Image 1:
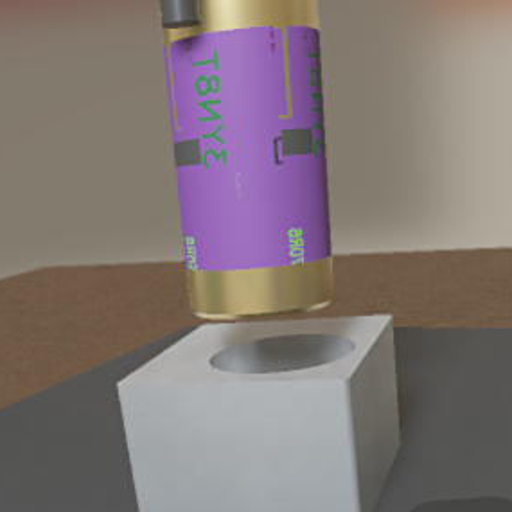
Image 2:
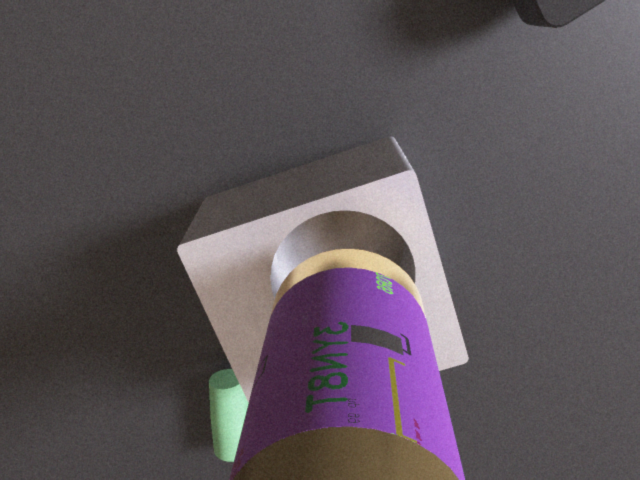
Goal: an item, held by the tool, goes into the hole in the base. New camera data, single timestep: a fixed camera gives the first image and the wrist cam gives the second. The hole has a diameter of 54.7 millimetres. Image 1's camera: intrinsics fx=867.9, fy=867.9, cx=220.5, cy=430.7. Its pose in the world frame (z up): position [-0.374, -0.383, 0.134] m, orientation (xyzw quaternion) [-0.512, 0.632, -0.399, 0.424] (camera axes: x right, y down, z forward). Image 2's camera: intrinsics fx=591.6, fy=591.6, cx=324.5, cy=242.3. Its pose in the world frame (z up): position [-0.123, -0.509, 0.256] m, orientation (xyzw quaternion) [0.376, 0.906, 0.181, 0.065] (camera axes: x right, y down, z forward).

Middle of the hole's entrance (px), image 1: [281, 352]
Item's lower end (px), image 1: [262, 307]
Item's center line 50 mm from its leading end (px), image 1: [251, 166]
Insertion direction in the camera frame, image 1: [0.13, 0.94, 0.32]
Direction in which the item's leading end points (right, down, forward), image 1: [0.09, 0.96, 0.28]
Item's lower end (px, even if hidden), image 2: [347, 315]
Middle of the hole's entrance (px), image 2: [343, 279]
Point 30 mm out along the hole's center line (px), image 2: [347, 318]
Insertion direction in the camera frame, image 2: [-0.02, -0.38, 0.93]
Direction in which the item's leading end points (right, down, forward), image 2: [0.04, -0.38, 0.92]
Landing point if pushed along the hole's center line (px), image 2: [345, 293]
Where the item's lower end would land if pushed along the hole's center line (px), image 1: [267, 352]

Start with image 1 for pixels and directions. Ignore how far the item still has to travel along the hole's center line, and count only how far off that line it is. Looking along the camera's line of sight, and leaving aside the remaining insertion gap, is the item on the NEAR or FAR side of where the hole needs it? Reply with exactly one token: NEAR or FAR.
FAR

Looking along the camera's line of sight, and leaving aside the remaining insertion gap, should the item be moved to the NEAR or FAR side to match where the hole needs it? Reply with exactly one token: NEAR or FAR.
NEAR

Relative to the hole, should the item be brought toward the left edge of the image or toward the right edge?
It should be brought toward the right edge.

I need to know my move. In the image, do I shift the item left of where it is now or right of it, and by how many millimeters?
Right of it, 5 mm

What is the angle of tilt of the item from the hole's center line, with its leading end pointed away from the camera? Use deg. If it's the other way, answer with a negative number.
-3
